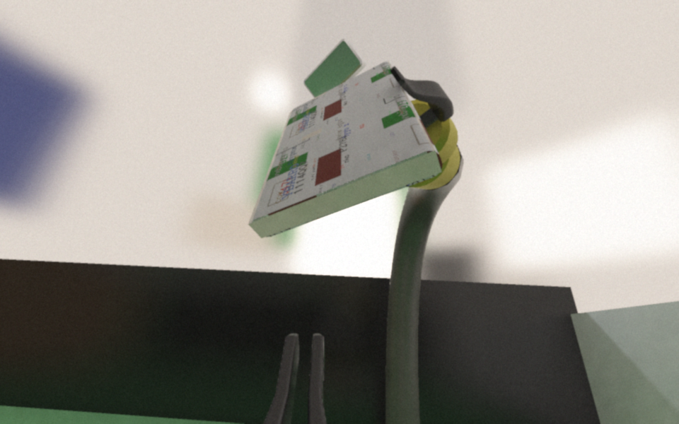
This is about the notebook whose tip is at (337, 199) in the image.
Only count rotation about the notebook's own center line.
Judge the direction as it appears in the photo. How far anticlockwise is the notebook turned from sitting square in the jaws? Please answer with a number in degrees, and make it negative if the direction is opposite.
-16.9
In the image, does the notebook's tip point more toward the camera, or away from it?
toward
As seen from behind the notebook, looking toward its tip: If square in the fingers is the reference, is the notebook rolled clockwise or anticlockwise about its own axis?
anticlockwise
